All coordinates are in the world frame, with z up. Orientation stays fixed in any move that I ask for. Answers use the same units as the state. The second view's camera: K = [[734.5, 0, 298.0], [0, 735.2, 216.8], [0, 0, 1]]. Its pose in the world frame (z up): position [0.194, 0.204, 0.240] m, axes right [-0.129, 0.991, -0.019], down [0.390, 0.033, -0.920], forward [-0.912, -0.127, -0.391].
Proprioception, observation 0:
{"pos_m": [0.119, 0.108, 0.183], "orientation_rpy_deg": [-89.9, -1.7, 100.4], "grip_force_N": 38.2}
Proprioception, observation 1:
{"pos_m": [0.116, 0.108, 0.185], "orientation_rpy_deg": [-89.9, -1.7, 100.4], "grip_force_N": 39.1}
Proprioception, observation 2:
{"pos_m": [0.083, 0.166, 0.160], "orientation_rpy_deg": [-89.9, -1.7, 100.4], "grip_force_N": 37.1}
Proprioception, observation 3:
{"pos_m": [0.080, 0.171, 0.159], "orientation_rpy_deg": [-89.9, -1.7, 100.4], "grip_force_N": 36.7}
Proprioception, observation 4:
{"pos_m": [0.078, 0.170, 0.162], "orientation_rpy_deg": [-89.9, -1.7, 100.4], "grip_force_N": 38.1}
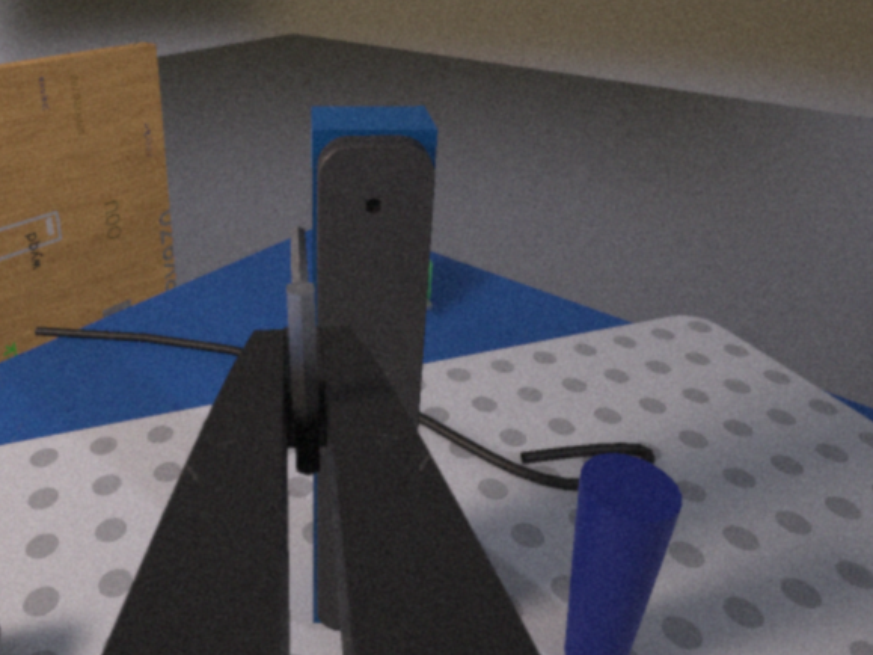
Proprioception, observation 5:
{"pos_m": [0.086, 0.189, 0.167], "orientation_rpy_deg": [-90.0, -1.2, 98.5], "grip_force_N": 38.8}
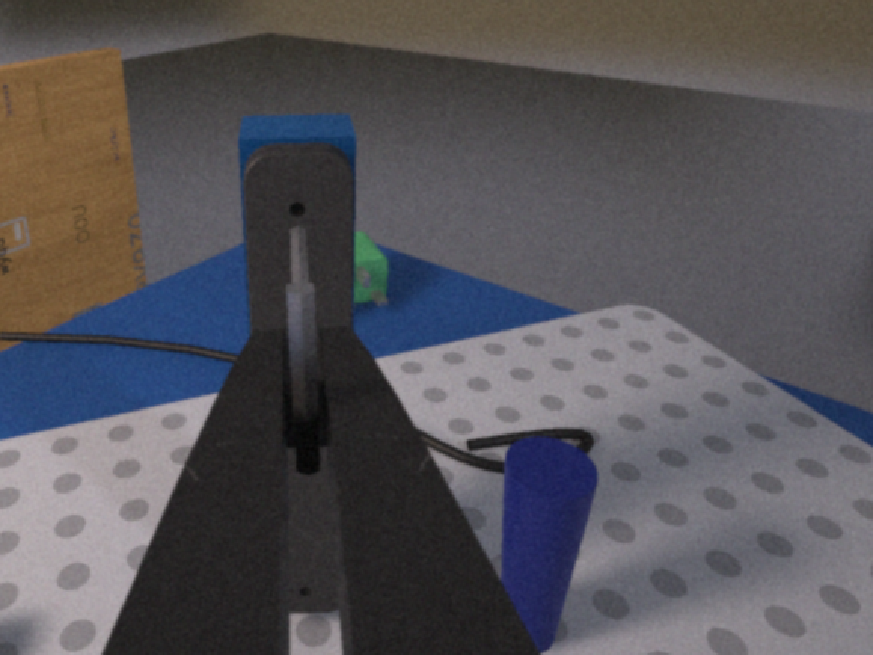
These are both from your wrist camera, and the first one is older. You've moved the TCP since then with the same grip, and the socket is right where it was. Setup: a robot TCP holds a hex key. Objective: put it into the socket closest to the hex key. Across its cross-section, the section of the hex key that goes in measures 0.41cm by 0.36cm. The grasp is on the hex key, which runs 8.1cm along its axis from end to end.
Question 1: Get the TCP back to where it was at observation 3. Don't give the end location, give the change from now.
[-0.006, -0.018, -0.008]
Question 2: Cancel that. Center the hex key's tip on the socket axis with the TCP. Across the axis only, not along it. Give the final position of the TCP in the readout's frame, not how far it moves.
[0.086, 0.189, 0.164]
